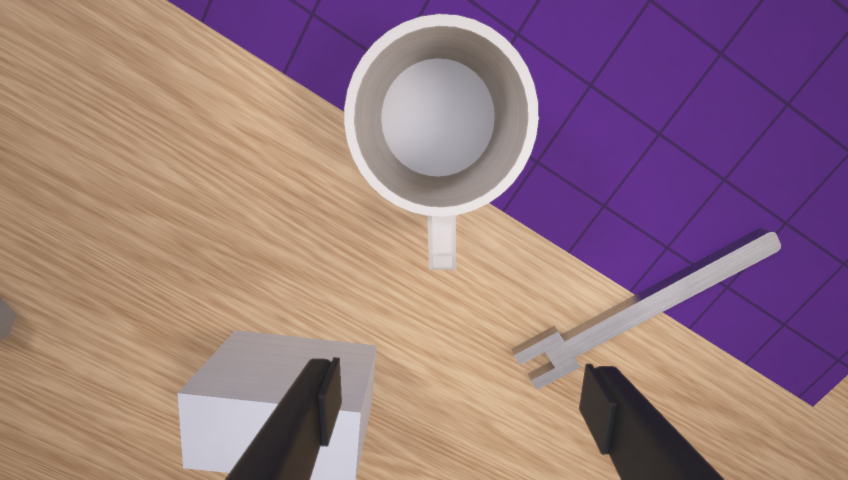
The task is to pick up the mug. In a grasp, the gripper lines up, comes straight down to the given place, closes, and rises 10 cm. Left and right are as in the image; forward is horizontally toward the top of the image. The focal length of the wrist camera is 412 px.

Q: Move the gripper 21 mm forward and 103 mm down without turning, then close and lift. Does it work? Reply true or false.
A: true

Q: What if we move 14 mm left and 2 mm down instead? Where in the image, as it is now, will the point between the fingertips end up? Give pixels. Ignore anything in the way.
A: [412, 378]

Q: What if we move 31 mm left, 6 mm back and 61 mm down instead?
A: [379, 307]

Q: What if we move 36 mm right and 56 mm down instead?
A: [538, 301]

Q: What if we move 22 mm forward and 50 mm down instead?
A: [453, 256]

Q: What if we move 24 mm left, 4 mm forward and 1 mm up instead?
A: [376, 373]

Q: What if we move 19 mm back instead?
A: [459, 435]
